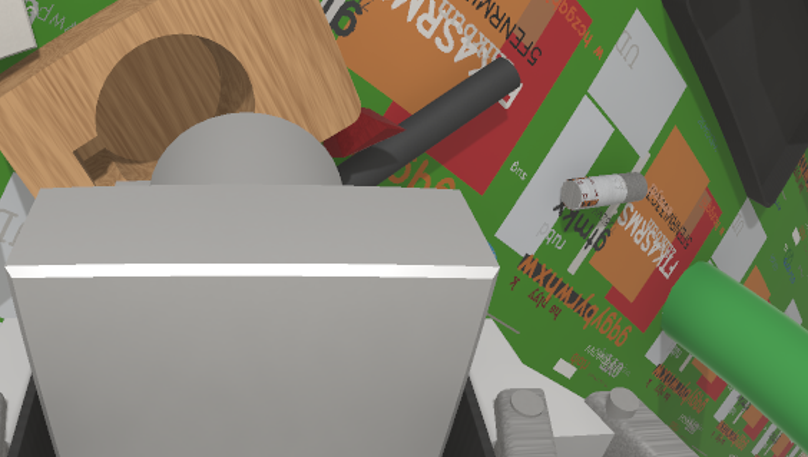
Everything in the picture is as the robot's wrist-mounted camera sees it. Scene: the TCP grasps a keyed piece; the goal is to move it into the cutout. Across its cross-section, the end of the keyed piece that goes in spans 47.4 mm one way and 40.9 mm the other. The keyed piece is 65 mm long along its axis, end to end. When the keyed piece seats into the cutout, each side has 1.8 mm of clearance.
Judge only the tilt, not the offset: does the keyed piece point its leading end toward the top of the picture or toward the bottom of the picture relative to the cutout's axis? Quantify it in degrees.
8° up
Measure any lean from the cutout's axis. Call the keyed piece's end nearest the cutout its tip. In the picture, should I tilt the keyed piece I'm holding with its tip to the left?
Yes
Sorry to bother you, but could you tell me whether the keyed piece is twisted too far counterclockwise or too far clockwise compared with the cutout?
Clockwise
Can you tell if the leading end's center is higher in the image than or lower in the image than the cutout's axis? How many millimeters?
6.8 mm lower
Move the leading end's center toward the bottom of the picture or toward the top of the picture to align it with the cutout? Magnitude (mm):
6.8 mm up
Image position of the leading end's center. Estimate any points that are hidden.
(245, 199)
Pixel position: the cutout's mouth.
(177, 115)
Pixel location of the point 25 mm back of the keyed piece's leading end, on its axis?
(247, 268)
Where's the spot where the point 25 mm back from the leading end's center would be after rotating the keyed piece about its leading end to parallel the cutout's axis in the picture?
(294, 248)
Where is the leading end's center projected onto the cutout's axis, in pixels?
(240, 170)
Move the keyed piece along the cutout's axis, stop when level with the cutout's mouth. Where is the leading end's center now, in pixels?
(182, 138)
